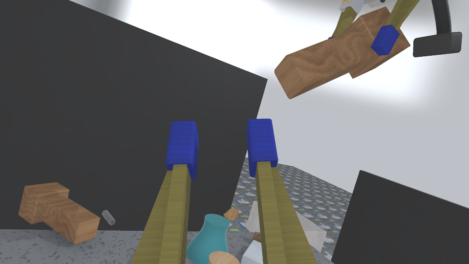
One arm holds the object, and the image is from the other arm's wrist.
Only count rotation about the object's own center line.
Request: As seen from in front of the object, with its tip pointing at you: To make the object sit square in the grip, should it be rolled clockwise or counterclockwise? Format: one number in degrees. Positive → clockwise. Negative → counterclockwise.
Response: 26
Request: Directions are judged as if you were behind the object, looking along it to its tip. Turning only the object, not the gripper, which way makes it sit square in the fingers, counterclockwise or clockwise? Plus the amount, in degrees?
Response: Counterclockwise, 26°
